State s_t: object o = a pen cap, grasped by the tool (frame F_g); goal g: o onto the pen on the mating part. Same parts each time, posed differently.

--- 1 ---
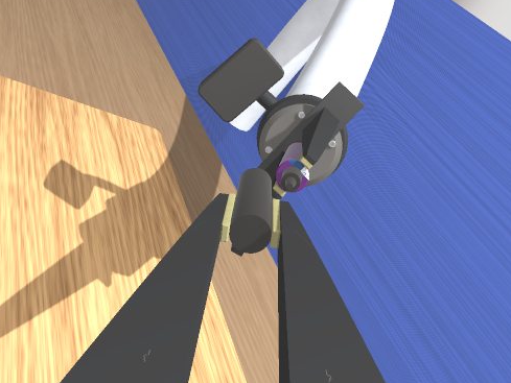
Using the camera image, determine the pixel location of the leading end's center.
(255, 182)
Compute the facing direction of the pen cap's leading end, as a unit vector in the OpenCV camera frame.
[0.00, -0.26, 0.97]
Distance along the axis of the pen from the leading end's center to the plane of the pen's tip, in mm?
Can't tell exactly when looking along the axis: probably 0 to 15 mm. A side view would settle it.

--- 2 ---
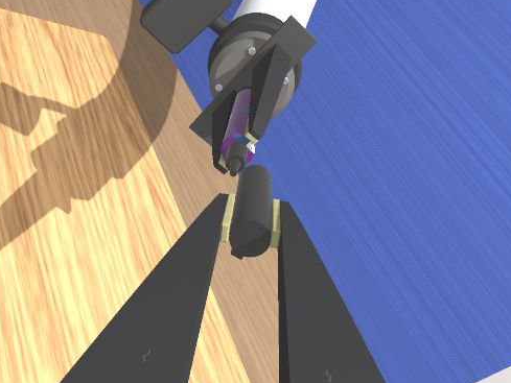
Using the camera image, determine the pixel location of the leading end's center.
(255, 179)
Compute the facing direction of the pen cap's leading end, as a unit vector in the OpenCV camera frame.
[0.00, -0.32, 0.95]
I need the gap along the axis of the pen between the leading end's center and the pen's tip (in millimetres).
0.2 mm

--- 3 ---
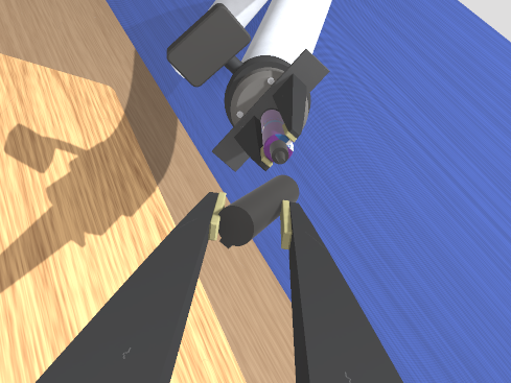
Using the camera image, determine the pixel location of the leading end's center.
(283, 190)
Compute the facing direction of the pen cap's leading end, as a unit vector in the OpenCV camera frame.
[0.36, -0.14, 0.92]
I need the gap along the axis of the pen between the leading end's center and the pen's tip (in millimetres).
27.4 mm

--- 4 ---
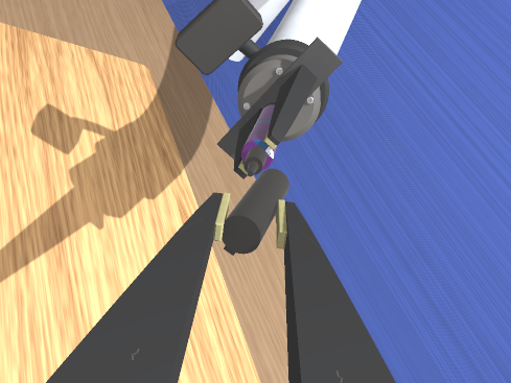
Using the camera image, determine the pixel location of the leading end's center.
(273, 183)
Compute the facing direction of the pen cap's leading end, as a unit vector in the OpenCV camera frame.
[0.23, -0.26, 0.94]
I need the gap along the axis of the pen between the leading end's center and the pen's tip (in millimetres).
6.2 mm

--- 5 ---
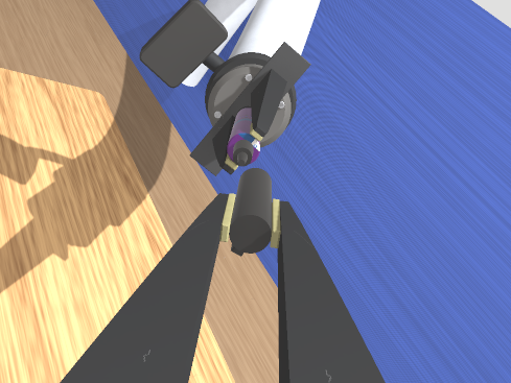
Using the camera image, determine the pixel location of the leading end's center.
(255, 182)
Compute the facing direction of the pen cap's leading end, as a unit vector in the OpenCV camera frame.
[0.00, -0.26, 0.97]
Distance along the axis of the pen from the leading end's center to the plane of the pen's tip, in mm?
Can't tell exactly when looking along the axis: probably 0 to 17 mm. A side view would settle it.

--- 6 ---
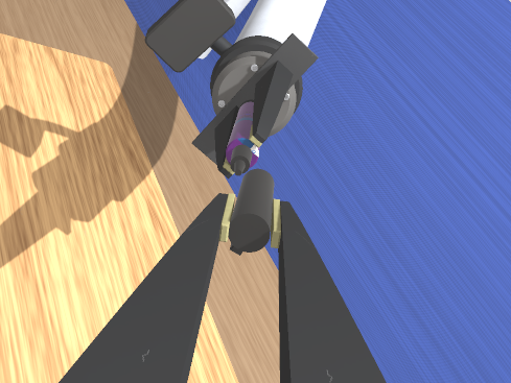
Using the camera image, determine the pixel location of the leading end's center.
(257, 184)
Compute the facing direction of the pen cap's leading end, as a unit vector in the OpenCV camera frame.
[0.03, -0.24, 0.97]
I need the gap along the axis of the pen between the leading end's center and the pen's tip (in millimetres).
2.5 mm

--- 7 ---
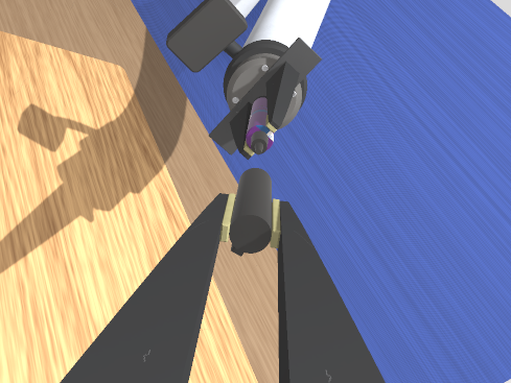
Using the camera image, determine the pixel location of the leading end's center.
(255, 182)
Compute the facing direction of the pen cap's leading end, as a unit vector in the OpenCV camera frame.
[0.00, -0.26, 0.97]
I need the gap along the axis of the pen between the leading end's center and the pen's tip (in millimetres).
41.2 mm

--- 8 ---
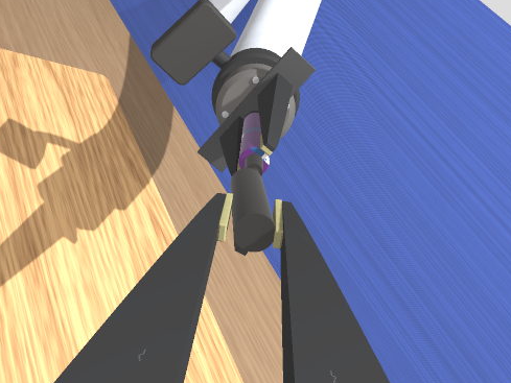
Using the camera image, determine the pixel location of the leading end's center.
(246, 183)
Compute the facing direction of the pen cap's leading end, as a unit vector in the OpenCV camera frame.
[-0.11, -0.25, 0.96]
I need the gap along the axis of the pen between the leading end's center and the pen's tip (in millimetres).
19.7 mm
